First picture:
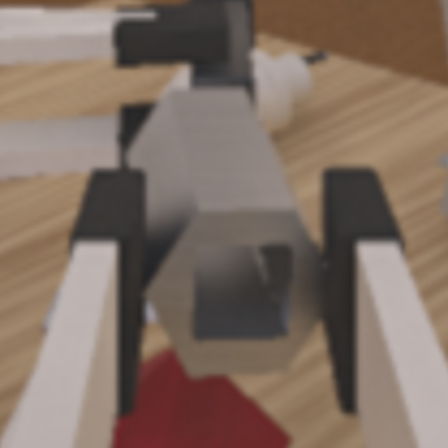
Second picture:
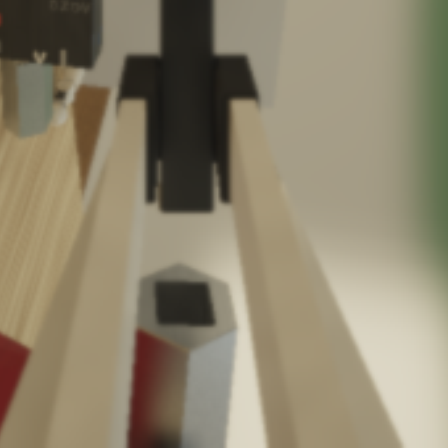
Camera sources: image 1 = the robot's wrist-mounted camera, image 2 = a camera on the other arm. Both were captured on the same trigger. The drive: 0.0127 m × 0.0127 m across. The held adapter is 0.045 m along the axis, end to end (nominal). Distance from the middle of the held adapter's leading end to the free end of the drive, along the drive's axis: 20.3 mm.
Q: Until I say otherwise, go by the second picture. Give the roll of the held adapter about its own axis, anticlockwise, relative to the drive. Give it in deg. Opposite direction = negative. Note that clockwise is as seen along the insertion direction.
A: -5
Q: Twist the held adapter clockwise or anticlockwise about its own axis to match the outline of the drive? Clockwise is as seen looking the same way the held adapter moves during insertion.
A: anticlockwise
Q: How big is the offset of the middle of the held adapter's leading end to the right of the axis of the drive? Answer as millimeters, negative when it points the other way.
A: -0.6
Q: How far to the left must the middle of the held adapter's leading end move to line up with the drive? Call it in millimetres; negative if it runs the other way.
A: -0.6
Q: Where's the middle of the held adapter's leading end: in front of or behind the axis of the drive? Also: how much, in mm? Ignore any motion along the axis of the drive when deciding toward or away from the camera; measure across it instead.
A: 3.7 mm in front
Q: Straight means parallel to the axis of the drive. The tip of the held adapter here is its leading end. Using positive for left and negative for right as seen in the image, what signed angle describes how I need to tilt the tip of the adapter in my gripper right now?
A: 5°
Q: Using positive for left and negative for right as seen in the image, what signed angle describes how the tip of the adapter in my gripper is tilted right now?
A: -5°
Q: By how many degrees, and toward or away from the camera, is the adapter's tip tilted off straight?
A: 7 degrees, toward the camera.
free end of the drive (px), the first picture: (223, 112)
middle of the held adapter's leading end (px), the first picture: (203, 152)
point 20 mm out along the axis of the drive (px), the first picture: (224, 146)
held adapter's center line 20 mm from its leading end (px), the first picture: (218, 205)
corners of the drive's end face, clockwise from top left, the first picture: (193, 84), (251, 81), (253, 139), (196, 142)
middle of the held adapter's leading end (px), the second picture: (184, 302)
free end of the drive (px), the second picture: (186, 201)
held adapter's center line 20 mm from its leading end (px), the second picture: (176, 386)
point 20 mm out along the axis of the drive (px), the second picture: (186, 291)
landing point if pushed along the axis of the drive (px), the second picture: (183, 209)
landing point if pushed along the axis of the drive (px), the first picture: (204, 116)
